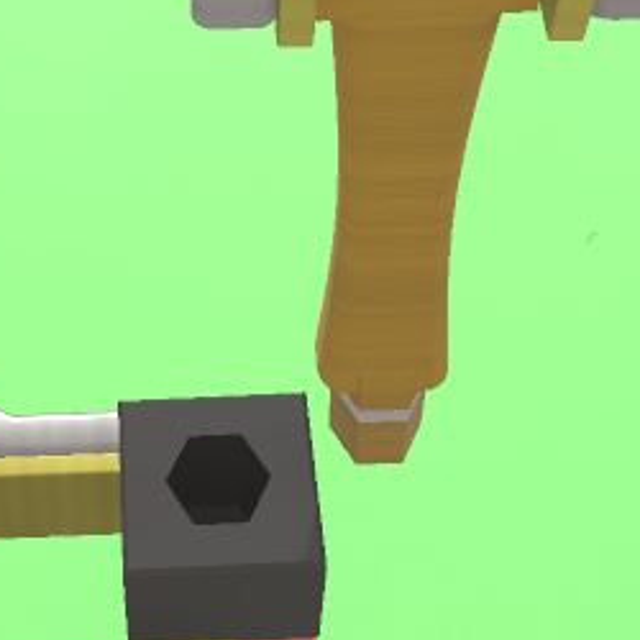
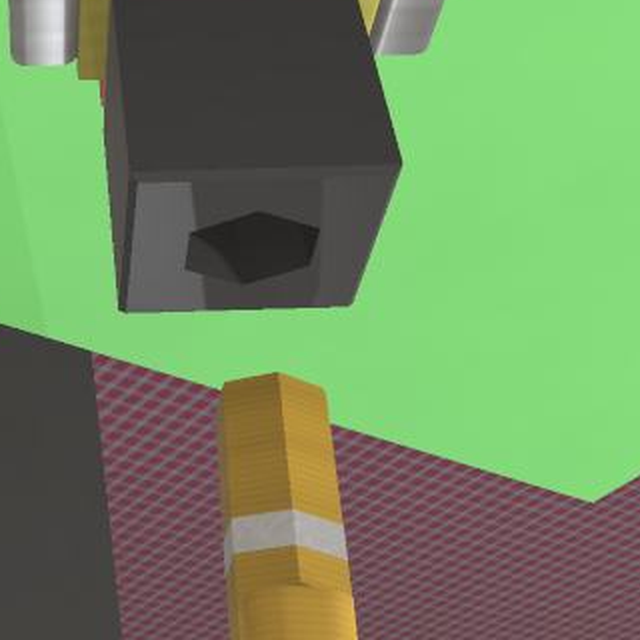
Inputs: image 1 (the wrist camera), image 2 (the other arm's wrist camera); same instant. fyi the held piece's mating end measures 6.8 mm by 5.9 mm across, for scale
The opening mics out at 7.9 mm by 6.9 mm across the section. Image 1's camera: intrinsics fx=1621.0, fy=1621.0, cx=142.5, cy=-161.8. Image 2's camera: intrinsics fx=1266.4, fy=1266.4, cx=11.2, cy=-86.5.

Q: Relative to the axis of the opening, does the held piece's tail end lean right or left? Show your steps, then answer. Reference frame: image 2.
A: Leading end at [269, 397]
10 mm back along its center line: [286, 580]
If it were straight, that would be at [299, 583]
The difference has a component of 12.1 px left
At about 19.13 px/mm, that's 12.1 / 19.13 = 0.6 mm
Its tail end leans asin(0.6 / 10) = 3° that way, so its leading end points right
So: Left
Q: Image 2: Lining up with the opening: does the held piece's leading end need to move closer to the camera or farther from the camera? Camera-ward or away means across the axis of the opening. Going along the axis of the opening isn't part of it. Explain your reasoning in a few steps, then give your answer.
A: Image 2: leading end at [269, 397], opening at [250, 249]
Image 1: leading end at [374, 426], opening at [218, 478]
Let g be the gap along the axis, d the offset away from image 2's camera, and s the offset to the right in image 2
s ≈ -0.3 mm
In image 2 it looks 8.4 mm out along the axis: 0.88 g + 0.48 d = 8.4
In image 1 it looks 11.5 mm across the axis (right is positive): 0.96 d - 0.27 s = 11.5
Solving: g = 3.1 mm, d = 11.9 mm
So: Closer
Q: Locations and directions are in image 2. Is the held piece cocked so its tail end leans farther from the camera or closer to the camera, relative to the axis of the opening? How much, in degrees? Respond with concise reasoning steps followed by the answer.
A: Leading end at [269, 397]
10 mm back along its center line: [286, 580]
If it were straight, that would be at [299, 583]
The difference has a component of 3.2 px closer to the camera
At about 5.82 px/mm, that's 3.2 / 5.82 = 0.5 mm
Its tail end leans asin(0.5 / 10) = 3° that way, so its leading end points farther from the camera
So: Closer, 3 degrees
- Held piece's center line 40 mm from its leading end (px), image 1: [401, 127]
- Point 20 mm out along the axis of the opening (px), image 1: [219, 336]
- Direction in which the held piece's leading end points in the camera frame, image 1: [0.07, 0.68, 0.73]
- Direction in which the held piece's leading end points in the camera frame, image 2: [0.05, -0.69, 0.72]
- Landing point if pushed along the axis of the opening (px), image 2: [260, 346]
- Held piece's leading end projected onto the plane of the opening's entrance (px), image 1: [371, 446]
